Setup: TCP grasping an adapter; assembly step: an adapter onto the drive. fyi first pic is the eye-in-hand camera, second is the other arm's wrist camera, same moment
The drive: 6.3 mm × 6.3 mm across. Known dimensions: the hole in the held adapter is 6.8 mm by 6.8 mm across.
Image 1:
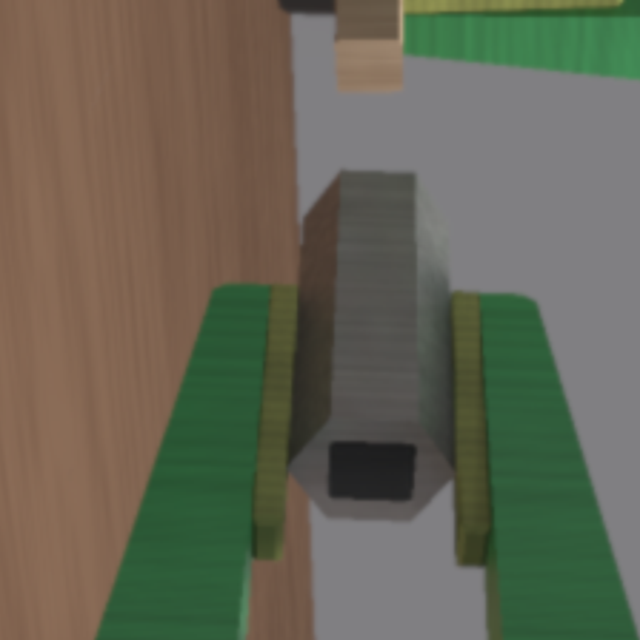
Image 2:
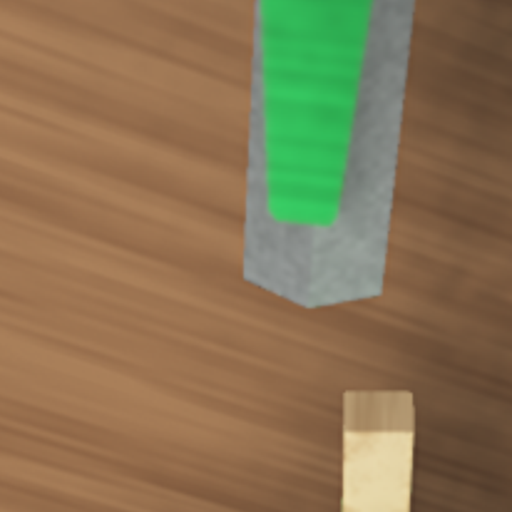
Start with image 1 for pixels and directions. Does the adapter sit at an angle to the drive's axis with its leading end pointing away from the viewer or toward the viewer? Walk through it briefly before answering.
If it were straight, the adapter would be seen about 43° from end-on
It's seen about 40° from end-on
Its tail end leans 43 - 40 = 3° toward the viewer, so its leading end points away from the viewer
Answer: away

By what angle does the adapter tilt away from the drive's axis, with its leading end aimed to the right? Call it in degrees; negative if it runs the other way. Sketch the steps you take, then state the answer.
Leading end at (375, 218)
30 mm back along its center line: (371, 462)
If it were straight, that would be at (373, 479)
The difference has a component of 2.4 px to the left
At about 12.76 px/mm, that's 2.4 / 12.76 = 0.2 mm
Its tail end leans asin(0.2 / 30) = 0° that way
Answer: 0

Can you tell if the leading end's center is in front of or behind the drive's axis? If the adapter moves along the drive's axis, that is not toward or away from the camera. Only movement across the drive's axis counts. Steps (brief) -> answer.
Image 1: leading end at (375, 218), drive at (369, 66)
Image 2: leading end at (315, 269), drive at (378, 411)
Let g be the gap along the axis, d the offset away from image 1's camera, and s the offset to the right in image 1
s ≈ 0.7 mm
In image 1 it looks 13.9 mm out along the axis: 0.62 g + 0.78 d = 13.9
In image 2 it looks 11.8 mm out along the axis: 0.81 g + 0.01 d - 0.59 s = 11.8
Solving: g = 15.0 mm, d = 5.9 mm
Answer: behind

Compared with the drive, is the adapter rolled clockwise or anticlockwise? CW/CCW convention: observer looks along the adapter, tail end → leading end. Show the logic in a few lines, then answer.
Across its leading end, its midline runs from (307, 216) to (443, 221)
Matched to the drive, that would run from (307, 219) to (443, 217)
So it's rolled about 4° clockwise
Answer: clockwise
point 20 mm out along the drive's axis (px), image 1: (367, 209)
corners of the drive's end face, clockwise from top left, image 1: (334, 40), (402, 39), (403, 91), (337, 92)
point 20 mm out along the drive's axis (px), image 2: (385, 216)
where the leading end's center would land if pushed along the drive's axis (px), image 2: (315, 413)
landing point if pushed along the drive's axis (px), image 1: (376, 112)

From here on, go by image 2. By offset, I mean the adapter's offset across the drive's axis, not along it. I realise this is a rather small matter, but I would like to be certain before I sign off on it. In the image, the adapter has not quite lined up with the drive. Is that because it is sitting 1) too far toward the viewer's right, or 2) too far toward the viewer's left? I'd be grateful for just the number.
2

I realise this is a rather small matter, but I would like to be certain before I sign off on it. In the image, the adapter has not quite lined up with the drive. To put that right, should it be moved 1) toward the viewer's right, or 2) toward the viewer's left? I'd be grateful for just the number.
1
